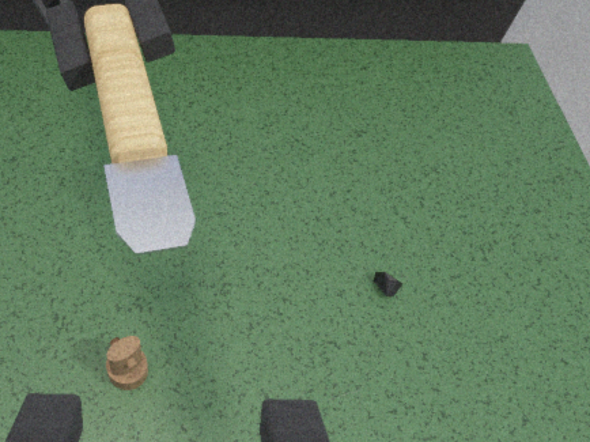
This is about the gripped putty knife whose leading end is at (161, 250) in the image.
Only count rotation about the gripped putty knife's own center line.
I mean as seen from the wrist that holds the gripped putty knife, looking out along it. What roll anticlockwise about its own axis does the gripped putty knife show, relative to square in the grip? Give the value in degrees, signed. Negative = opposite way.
+13

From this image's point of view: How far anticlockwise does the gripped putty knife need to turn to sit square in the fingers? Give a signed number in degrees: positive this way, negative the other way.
+13

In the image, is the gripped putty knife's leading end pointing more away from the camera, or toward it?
toward

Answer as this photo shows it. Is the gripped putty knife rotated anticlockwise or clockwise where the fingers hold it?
clockwise
